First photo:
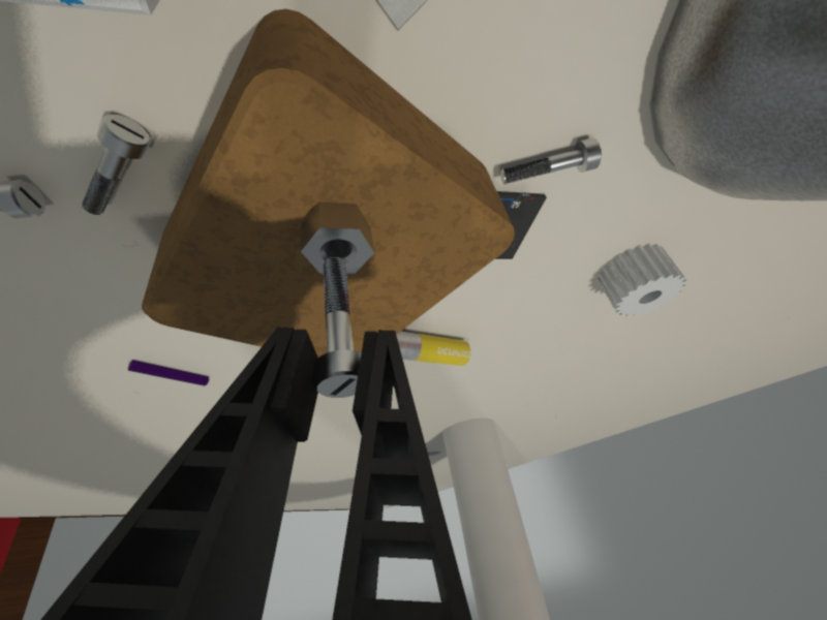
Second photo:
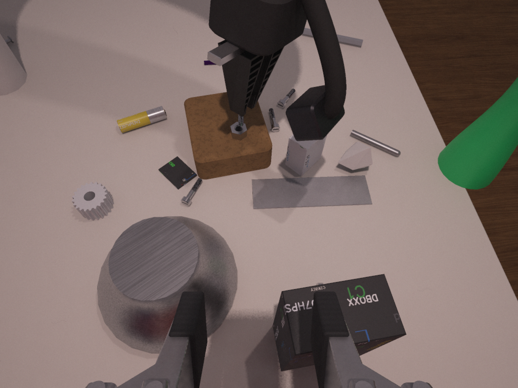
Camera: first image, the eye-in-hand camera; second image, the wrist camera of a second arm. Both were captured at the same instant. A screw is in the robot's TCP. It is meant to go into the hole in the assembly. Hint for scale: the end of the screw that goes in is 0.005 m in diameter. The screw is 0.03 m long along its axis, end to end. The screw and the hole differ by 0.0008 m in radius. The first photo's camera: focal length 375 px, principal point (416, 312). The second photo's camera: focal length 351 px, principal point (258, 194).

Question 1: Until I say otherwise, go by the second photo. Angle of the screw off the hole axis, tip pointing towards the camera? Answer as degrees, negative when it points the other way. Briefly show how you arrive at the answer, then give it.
Tip at (240, 124)
10 mm back along its center line: (240, 117)
If it were straight, that would be at (240, 116)
The difference has a component of 0.2 px towards the camera
At about 0.81 px/mm, that's 0.2 / 0.81 = 0.2 mm
Its tail end leans asin(0.2 / 10) = 1° that way, so its tip points away from the camera
=> -1

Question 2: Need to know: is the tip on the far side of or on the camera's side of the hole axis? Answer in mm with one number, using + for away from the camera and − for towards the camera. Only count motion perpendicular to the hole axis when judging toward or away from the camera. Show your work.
The second photo: tip at (240, 124), hole at (238, 128)
The first photo: tip at (334, 264), hole at (338, 252)
Let g be the gap along the axis, d the offset away from the second photo's camera, and s the offset to the right in the second photo
s ≈ 2.3 mm
In the second photo it looks 3.3 mm out along the axis: 0.67 g + 0.75 d = 3.3
In the first photo it looks -1.1 mm across the axis (right is positive): -0.71 d - 0.7 s = -1.1
Solving: g = 5.7 mm, d = -0.7 mm
=> -0.7

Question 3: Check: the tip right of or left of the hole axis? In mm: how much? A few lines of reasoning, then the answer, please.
Tip at (240, 124), hole at (238, 128)
Gap along the axis ≈ 5.8 mm
Pushed straight in, it lands at (241, 128)
Its miss has a component of 2.4 px right
Scale that way ≈ 1.05 px/mm
Offset = 2.4 / 1.05 = 2.3 mm
=> right, 2.3 mm

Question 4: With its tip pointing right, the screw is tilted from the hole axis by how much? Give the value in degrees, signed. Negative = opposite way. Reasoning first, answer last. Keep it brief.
Tip at (240, 124)
10 mm back along its center line: (240, 117)
If it were straight, that would be at (240, 116)
The difference has a component of 0.3 px right
At about 1.09 px/mm, that's 0.3 / 1.09 = 0.3 mm
Its tail end leans asin(0.3 / 10) = 2° that way, so its tip points left
=> -2

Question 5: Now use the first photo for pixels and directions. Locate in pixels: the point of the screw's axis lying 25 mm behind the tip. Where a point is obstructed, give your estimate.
(341, 363)

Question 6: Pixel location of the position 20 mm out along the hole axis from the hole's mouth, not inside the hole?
(343, 323)

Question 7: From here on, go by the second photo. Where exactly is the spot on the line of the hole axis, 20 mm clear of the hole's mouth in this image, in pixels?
(237, 113)

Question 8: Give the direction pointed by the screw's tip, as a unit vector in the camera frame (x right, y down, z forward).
[-0.05, 0.49, 0.87]

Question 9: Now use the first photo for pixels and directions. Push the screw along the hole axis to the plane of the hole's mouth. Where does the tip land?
(333, 246)
